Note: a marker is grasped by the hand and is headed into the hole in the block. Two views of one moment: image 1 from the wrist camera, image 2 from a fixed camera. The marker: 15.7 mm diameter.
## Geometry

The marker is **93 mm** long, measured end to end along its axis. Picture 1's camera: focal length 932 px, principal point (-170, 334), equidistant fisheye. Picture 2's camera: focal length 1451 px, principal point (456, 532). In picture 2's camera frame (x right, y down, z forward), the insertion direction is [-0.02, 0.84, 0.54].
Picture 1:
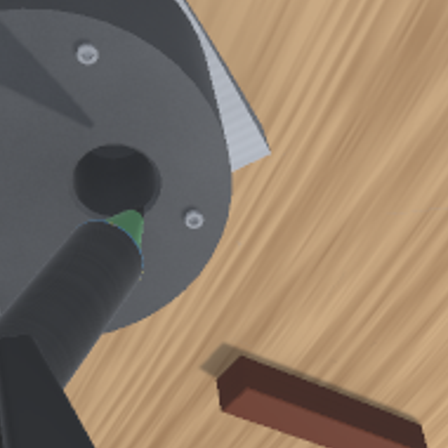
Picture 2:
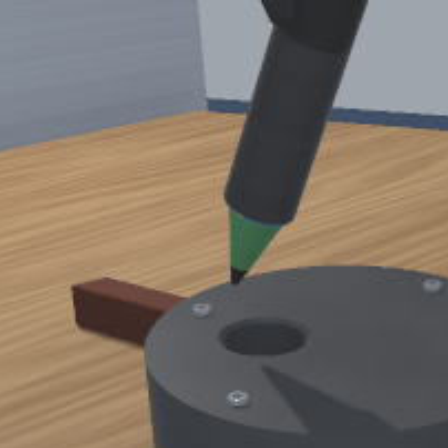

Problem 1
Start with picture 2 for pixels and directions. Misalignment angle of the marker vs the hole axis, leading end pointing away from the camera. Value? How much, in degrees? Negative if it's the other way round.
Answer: +13
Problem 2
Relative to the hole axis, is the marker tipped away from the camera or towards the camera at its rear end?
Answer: towards
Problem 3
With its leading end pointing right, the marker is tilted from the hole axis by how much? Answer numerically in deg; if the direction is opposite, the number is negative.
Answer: -18
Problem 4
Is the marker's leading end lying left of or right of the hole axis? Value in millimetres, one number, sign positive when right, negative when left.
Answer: -5.9
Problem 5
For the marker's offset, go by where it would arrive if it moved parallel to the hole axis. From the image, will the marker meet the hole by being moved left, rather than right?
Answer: No
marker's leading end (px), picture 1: (141, 208)
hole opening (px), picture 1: (114, 184)
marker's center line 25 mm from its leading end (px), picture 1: (97, 267)
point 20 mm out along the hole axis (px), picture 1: (115, 237)
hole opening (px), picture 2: (264, 336)
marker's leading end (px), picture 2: (234, 283)
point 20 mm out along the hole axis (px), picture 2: (259, 252)
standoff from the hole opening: 13.1 mm
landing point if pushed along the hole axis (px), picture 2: (238, 337)
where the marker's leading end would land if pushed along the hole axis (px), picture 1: (139, 175)
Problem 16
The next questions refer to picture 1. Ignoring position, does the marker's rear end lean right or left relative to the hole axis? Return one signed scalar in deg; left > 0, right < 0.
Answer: +21
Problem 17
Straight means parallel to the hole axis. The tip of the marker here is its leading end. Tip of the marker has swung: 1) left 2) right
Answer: 2
